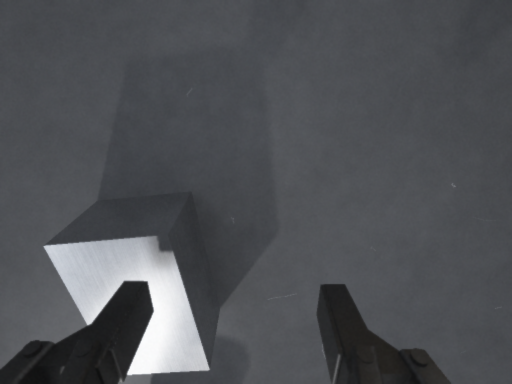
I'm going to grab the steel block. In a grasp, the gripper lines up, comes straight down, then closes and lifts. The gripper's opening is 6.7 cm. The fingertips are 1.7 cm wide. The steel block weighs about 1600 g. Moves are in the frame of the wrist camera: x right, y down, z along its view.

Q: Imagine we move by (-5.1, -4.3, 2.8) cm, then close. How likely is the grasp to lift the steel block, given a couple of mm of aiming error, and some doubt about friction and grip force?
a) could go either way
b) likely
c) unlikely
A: c

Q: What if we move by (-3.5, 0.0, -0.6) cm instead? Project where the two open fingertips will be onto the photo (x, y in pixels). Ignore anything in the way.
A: (55, 301) and (230, 305)

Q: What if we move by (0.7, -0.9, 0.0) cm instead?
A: (170, 273) and (336, 276)

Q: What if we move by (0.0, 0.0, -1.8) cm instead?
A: (131, 316) and (330, 320)

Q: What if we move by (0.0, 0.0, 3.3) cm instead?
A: (176, 271) and (303, 274)

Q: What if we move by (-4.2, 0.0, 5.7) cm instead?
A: (119, 260) and (227, 262)

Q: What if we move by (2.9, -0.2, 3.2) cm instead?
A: (231, 269) and (360, 271)

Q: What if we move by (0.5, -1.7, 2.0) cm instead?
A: (178, 245) and (320, 247)
